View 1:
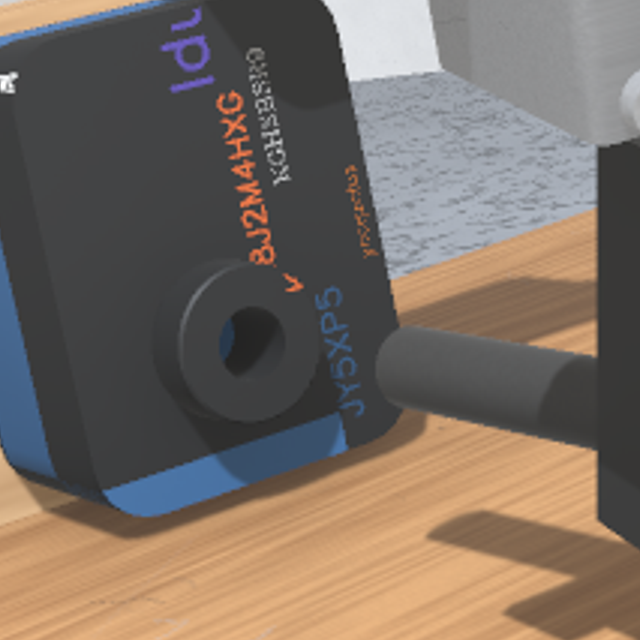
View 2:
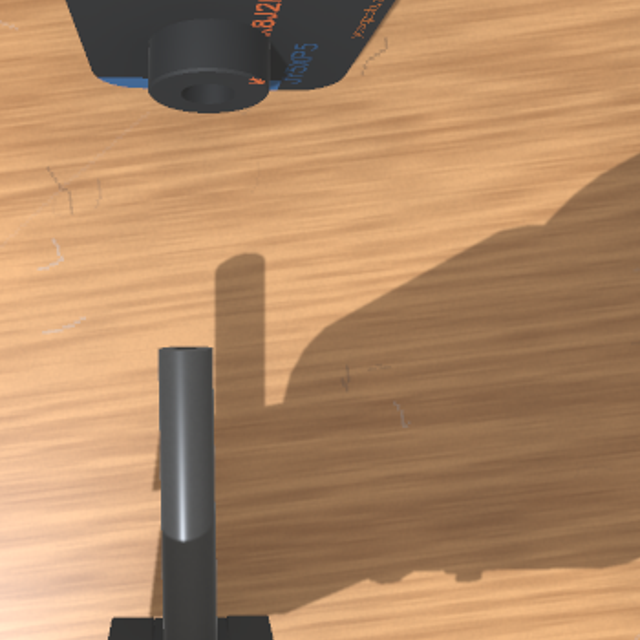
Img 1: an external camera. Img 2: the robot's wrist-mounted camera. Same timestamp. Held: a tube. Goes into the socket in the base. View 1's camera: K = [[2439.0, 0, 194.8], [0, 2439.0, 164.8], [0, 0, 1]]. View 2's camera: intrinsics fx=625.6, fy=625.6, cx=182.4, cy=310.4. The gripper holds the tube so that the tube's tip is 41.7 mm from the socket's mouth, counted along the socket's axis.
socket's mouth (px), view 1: [252, 343]
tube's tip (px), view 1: [410, 366]
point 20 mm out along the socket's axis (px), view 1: [334, 357]
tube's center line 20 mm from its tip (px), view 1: [524, 389]
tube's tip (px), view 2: [185, 348]
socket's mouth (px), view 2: [208, 94]
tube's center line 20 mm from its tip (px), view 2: [187, 471]
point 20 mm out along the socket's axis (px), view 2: [206, 216]
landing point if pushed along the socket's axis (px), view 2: [190, 90]
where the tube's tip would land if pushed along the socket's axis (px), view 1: [228, 337]
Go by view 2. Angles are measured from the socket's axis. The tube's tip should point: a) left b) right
b
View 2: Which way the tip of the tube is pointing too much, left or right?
It points too much to the left.
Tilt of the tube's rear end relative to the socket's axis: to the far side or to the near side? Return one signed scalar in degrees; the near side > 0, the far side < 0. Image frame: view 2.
-2
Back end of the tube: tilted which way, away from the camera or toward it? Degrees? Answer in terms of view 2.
Away from the camera, 2°
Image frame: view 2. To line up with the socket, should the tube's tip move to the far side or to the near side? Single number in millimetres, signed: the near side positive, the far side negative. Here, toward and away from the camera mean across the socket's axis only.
-1.7
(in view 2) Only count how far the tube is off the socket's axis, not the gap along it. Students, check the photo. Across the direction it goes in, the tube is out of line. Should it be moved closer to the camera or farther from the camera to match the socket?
Farther
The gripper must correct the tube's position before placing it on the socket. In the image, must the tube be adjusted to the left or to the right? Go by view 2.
To the right
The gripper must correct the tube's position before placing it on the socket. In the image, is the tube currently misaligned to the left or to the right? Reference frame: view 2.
To the left
